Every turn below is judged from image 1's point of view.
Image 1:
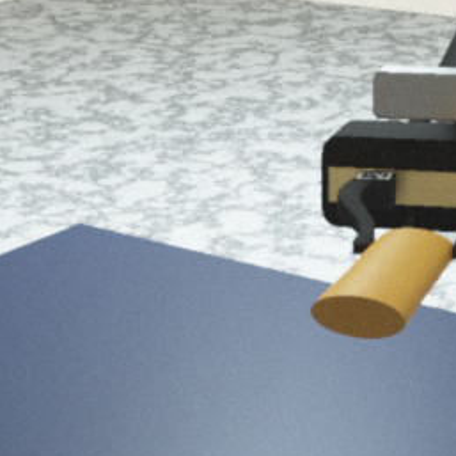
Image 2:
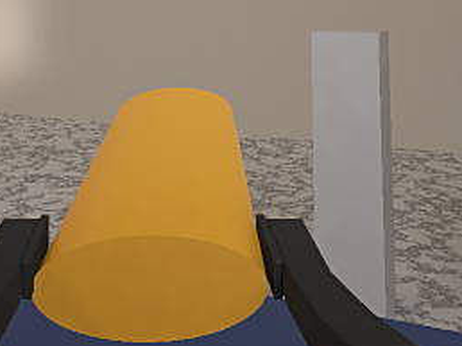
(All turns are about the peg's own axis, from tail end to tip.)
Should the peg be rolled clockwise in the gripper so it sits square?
no
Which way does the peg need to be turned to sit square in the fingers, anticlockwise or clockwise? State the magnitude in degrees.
anticlockwise, 4 degrees
